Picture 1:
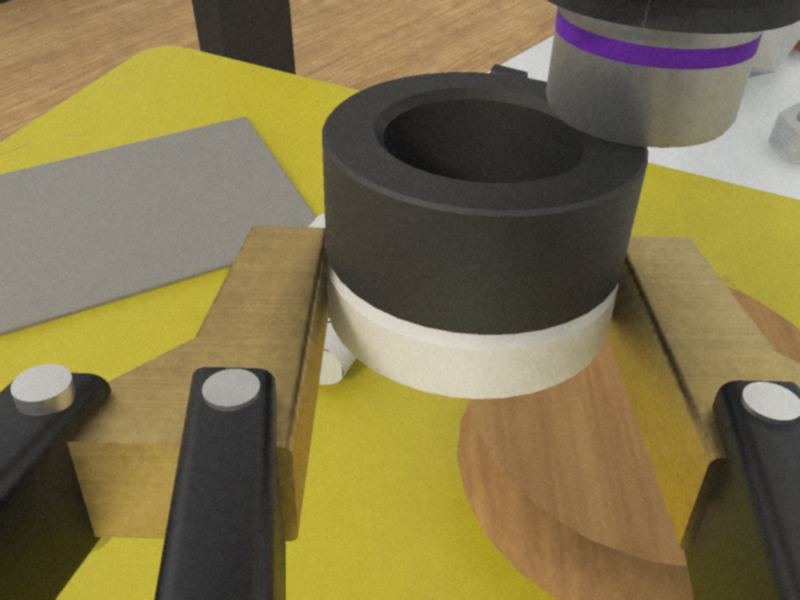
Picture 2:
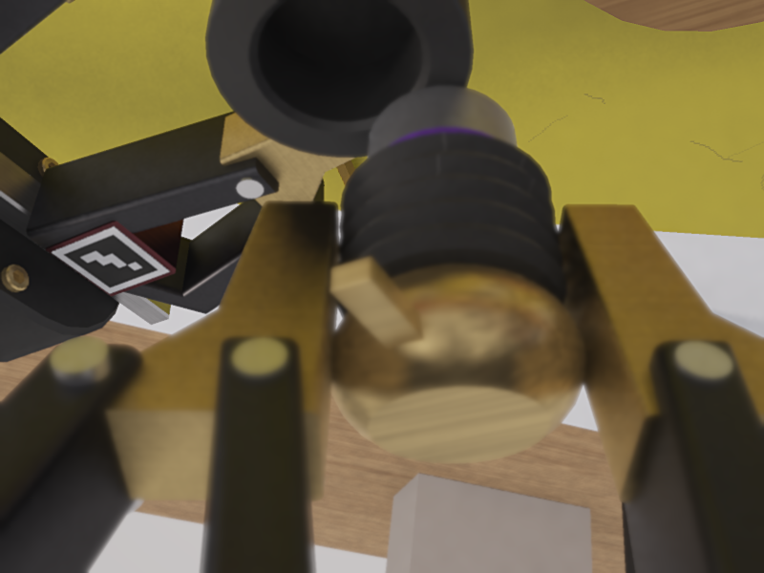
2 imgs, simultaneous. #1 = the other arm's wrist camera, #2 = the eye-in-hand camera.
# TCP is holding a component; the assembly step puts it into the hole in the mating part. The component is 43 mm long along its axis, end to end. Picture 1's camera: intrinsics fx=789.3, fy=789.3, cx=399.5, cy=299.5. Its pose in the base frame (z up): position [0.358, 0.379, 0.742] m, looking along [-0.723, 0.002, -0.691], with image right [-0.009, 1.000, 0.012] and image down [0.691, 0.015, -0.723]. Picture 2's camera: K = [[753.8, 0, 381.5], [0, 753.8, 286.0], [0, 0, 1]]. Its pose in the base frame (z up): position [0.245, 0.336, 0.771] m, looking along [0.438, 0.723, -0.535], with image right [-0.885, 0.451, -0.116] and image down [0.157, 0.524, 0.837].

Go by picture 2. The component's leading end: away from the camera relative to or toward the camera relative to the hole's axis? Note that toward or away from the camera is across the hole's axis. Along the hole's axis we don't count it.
away
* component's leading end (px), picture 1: [637, 108]
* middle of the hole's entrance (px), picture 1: [483, 130]
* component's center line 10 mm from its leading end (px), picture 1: [657, 16]
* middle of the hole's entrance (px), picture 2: [340, 65]
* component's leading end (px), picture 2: [441, 140]
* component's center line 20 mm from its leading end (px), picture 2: [448, 254]
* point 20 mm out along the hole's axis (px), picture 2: [334, 183]
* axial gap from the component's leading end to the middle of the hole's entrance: 0.2 mm
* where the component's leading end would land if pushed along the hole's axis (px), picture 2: [441, 139]
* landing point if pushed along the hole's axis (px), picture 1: [637, 110]
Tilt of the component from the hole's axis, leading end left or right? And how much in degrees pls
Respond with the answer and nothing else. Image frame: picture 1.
0 deg
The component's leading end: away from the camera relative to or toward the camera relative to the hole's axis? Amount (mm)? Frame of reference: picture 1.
away, 10.0 mm
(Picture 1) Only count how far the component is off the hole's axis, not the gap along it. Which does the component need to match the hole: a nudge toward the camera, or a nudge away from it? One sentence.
It needs a nudge toward the camera.
